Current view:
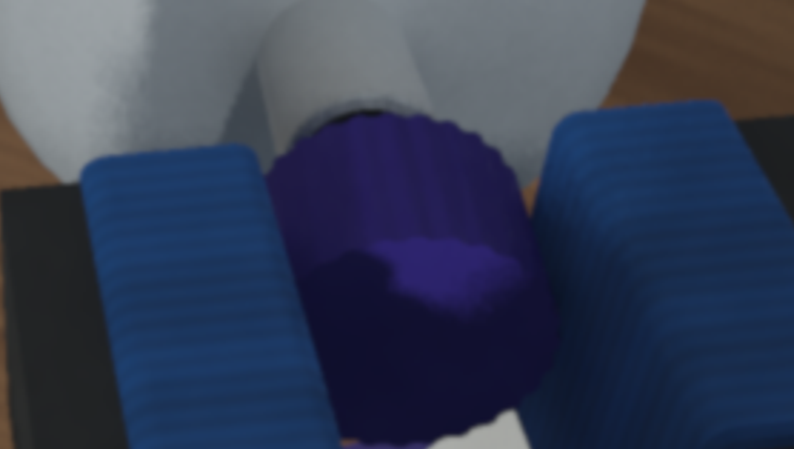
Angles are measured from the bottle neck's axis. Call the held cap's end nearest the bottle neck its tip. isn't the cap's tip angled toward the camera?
yes

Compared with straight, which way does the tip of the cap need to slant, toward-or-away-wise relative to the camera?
Away from the camera

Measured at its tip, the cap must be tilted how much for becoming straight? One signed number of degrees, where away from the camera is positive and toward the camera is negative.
+10°

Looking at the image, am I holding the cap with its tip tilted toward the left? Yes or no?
No

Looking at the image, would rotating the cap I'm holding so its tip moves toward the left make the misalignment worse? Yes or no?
No
